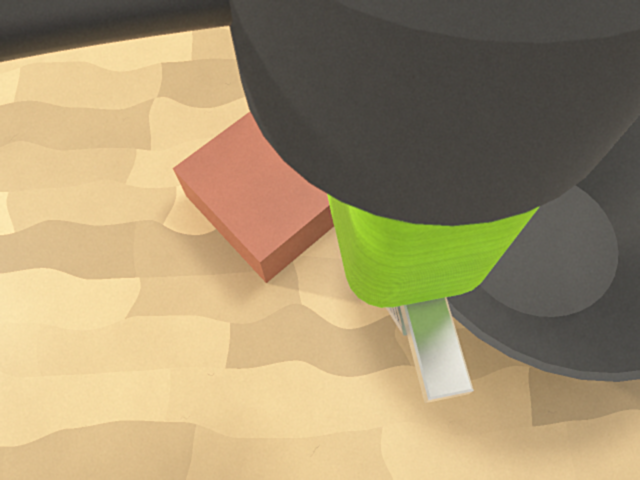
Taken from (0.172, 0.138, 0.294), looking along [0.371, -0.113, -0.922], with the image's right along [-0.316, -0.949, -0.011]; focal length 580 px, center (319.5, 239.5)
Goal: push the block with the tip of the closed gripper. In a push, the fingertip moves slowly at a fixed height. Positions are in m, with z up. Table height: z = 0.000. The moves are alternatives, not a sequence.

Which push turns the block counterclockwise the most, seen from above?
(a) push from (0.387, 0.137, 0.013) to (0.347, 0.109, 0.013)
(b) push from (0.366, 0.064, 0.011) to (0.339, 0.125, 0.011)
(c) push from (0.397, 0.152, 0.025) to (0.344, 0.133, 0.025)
(b)

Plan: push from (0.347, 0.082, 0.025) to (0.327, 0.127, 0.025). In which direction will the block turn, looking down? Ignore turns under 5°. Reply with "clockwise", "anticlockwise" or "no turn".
anticlockwise

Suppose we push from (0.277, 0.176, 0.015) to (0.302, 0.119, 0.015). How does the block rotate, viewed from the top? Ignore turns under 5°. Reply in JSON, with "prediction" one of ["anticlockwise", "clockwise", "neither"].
{"prediction": "anticlockwise"}

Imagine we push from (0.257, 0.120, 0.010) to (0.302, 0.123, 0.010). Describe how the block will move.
It slides along with almost no turn.
